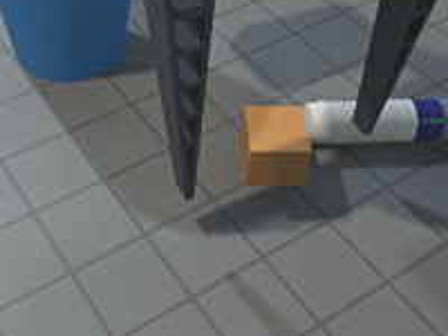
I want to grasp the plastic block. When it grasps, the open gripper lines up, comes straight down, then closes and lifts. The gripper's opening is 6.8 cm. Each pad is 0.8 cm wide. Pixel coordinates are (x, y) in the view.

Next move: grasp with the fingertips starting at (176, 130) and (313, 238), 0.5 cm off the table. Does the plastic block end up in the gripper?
No.
